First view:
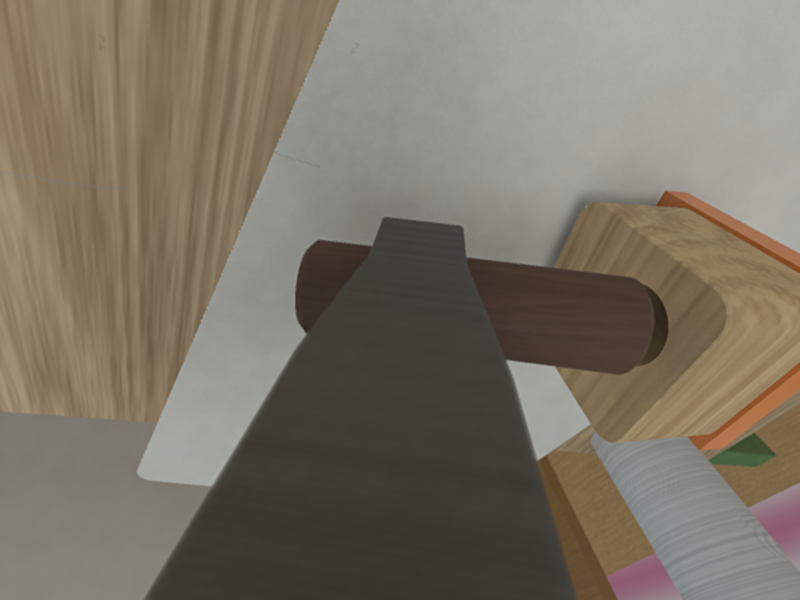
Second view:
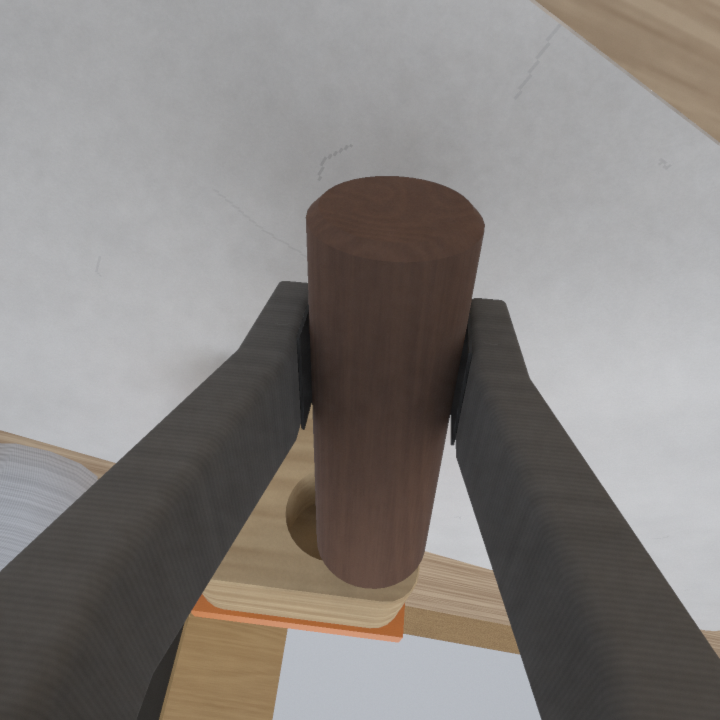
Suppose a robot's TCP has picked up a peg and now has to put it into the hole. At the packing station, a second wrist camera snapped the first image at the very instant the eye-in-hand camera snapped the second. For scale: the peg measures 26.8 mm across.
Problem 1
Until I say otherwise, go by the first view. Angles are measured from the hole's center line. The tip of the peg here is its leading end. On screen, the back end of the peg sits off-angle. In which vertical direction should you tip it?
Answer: Down
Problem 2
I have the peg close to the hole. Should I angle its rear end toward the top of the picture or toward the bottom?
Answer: Bottom
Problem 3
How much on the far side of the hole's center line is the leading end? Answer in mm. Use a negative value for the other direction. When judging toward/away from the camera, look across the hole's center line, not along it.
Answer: -16
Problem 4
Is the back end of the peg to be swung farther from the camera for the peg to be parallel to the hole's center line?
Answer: No
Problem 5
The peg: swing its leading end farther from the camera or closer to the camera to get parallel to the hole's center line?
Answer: Farther
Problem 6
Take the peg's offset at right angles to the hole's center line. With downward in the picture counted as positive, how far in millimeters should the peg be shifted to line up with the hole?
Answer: -1 mm
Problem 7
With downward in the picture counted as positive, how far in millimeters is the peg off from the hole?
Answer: +1 mm
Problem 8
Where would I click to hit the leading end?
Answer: [626, 326]
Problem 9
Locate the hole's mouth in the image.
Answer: [628, 323]
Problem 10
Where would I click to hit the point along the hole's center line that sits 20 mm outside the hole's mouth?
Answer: [575, 324]
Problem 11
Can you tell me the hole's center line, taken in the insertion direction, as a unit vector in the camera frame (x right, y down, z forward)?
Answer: [0.98, 0.01, 0.22]
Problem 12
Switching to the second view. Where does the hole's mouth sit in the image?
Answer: [334, 512]
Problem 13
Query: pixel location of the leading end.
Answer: [371, 541]
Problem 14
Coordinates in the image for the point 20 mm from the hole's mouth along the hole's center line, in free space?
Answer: [336, 485]
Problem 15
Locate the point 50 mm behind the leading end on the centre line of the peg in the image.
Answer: [382, 394]
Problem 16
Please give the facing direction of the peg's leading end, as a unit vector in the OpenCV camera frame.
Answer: [-0.03, 0.77, 0.64]
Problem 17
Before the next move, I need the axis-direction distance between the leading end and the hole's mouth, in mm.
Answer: 16 mm
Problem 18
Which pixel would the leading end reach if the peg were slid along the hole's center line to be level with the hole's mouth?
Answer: [365, 559]
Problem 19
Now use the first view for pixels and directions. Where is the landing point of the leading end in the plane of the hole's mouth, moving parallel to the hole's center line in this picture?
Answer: [675, 325]
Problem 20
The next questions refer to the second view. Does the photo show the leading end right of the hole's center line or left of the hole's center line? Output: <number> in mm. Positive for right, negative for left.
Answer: 11
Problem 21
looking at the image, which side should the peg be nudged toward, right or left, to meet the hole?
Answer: left
